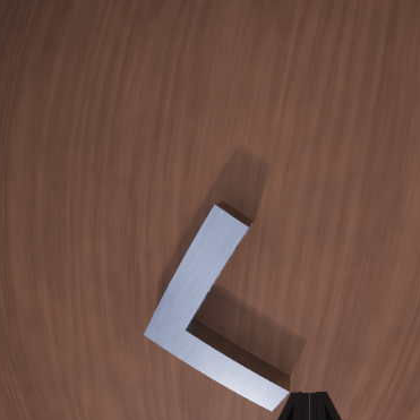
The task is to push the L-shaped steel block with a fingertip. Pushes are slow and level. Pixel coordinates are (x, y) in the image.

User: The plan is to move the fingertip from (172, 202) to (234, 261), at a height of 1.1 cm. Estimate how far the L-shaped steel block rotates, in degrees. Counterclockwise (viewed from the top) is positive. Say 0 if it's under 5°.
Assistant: -25
